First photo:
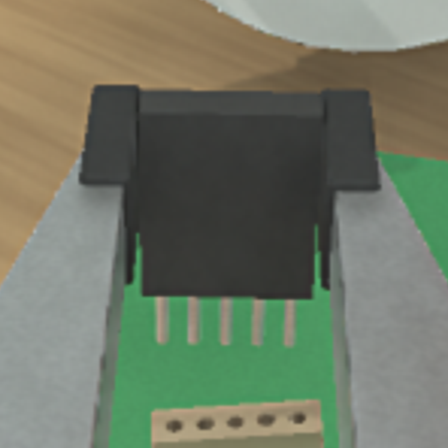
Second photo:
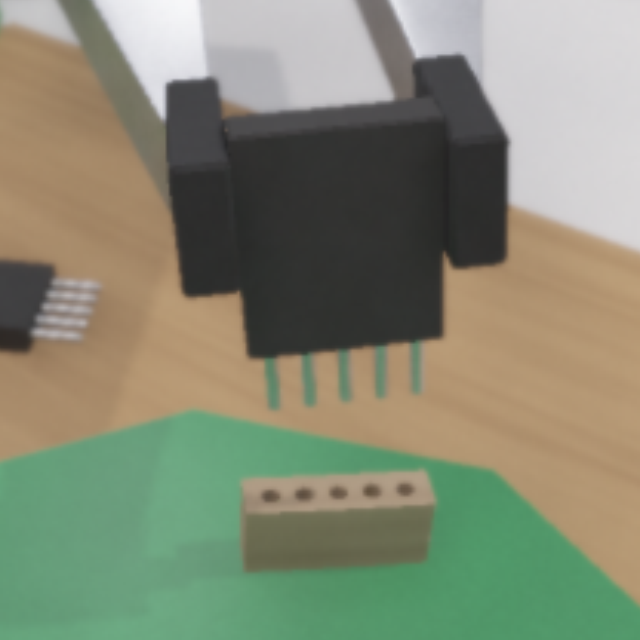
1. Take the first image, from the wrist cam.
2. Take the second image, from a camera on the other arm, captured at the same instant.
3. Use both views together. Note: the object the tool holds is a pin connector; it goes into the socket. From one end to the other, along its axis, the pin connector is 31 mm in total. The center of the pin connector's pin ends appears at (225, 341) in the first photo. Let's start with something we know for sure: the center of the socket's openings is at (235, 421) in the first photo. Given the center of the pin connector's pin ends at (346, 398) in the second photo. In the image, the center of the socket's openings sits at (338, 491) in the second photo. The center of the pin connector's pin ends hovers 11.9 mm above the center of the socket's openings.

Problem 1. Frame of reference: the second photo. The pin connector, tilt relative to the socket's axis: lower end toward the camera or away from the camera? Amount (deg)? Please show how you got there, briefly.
Lower end at (346, 398)
30 mm back along its center line: (333, 125)
If it were straight, that would be at (370, 121)
The difference has a component of 5.6 px toward the camera
At about 4.86 px/mm, that's 5.6 / 4.86 = 1.2 mm
Its back end leans asin(1.2 / 30) = 2° that way, so its lower end points away from the camera
Answer: Away, 2°
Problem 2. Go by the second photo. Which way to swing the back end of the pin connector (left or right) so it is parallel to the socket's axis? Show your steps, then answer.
Lower end at (346, 398)
30 mm back along its center line: (333, 125)
If it were straight, that would be at (370, 121)
The difference has a component of 36.2 px left
At about 11.59 px/mm, that's 36.2 / 11.59 = 3.1 mm
Its back end leans asin(3.1 / 30) = 6° that way, so its lower end points right
Answer: Right
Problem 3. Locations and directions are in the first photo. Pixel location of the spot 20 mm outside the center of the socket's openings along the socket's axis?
(218, 282)
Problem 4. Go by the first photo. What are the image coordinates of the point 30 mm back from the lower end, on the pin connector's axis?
(230, 108)
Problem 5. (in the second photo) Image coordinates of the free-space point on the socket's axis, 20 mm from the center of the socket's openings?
(352, 332)
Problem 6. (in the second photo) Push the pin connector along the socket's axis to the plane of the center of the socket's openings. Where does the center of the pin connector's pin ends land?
(338, 490)
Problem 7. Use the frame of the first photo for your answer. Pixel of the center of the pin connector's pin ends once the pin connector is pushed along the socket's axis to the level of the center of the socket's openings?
(235, 422)
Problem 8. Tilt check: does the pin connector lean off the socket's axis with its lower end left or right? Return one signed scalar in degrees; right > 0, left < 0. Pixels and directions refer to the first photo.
-6
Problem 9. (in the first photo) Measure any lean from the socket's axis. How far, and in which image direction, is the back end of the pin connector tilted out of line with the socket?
6° to the right
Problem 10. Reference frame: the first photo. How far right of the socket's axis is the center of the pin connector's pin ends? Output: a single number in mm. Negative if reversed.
0.0
